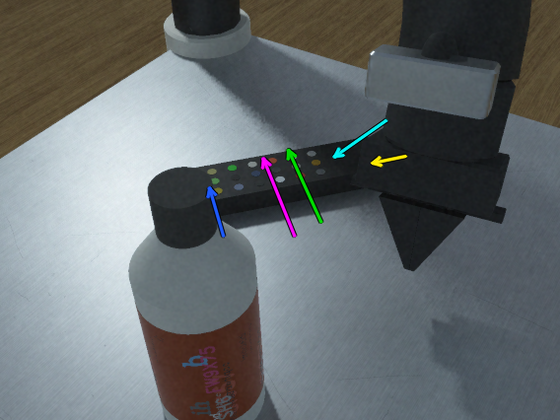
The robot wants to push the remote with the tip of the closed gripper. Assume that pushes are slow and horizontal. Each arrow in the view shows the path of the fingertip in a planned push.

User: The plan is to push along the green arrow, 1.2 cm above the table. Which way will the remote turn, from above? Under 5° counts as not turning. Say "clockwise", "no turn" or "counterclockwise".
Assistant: counterclockwise
